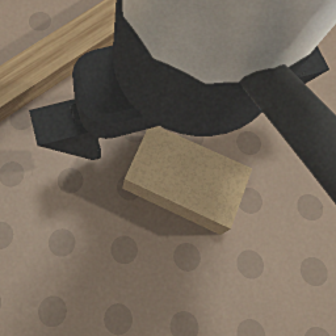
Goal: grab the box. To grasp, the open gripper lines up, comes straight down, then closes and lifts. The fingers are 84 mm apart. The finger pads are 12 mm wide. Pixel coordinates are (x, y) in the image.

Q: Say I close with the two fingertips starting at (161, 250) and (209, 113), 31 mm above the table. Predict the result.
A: The fingers miss it, and close on air.
